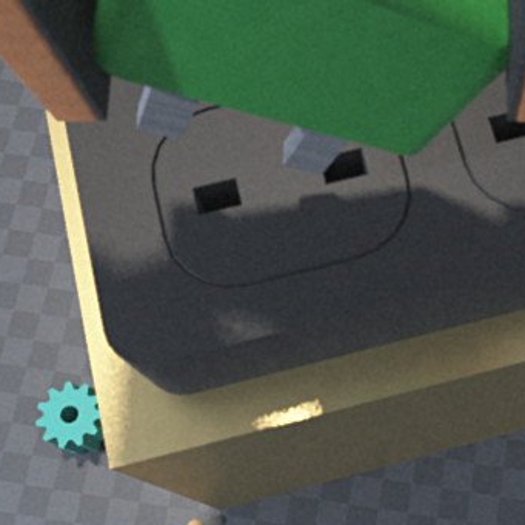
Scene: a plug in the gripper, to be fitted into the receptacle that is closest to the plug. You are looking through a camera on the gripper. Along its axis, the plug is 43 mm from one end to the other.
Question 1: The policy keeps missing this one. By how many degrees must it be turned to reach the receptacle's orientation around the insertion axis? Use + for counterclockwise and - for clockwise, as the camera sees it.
15°

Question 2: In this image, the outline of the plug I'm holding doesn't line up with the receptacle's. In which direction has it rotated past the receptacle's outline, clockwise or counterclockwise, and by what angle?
Clockwise, 15°.

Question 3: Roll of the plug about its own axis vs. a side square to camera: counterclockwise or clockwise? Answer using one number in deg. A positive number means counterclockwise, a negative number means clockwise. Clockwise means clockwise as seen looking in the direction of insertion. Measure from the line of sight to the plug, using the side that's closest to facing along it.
23

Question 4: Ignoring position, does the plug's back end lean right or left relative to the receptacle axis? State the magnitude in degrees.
26 deg right

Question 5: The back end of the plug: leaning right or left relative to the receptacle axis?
right
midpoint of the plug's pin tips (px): (233, 142)
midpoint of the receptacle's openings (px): (280, 181)
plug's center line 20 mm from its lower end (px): (276, 69)
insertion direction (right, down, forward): [0.00, 0.24, 0.97]
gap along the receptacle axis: 15 mm
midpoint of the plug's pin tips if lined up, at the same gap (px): (266, 135)
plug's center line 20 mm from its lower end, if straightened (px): (201, 60)
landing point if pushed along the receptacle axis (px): (251, 188)
